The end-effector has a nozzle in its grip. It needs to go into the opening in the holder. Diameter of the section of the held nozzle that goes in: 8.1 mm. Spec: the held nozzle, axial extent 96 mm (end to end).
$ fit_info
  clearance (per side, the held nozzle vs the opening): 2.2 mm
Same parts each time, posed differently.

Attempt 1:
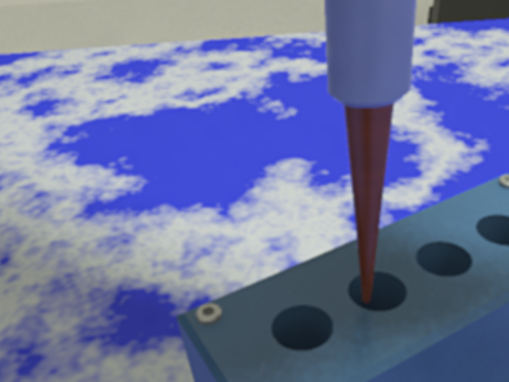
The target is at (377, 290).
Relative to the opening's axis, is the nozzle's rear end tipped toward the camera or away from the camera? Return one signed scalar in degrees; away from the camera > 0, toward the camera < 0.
2

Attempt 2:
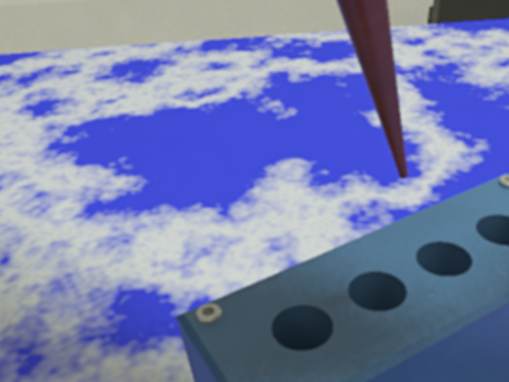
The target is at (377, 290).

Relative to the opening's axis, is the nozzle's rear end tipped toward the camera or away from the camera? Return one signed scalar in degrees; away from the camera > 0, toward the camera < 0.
-12

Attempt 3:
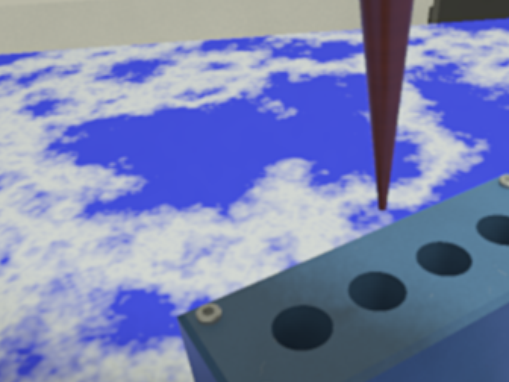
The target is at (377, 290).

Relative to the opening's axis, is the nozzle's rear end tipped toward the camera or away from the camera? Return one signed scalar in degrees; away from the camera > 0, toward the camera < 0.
-7

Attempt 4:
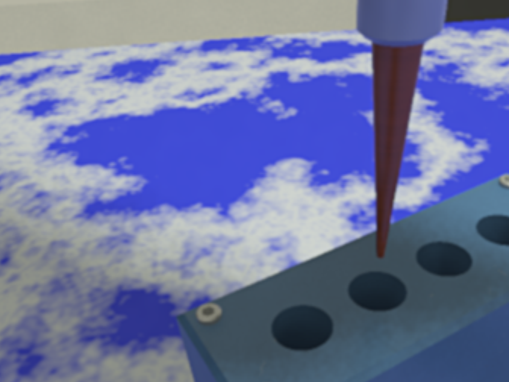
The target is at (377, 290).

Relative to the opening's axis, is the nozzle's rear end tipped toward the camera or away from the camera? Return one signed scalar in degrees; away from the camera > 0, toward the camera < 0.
0

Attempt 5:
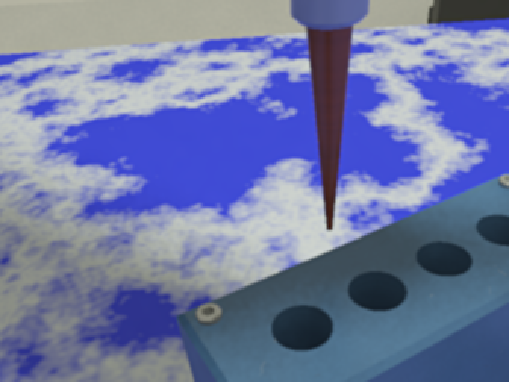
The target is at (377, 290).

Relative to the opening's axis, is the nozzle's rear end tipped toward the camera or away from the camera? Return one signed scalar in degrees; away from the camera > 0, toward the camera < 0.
0

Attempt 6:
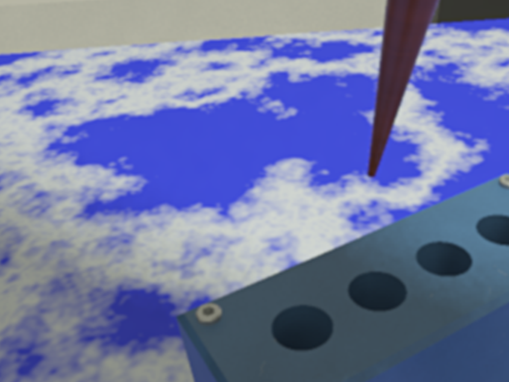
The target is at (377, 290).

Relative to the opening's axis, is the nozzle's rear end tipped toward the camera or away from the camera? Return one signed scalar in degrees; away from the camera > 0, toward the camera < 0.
-15

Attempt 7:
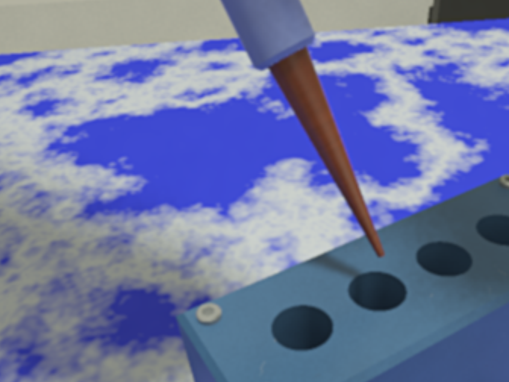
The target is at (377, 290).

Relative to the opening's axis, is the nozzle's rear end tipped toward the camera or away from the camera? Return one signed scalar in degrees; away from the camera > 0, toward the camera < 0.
17

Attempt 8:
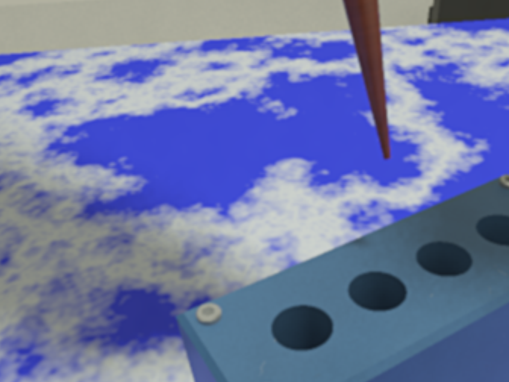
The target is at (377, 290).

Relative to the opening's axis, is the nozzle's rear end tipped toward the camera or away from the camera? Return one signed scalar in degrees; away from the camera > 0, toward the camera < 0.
6
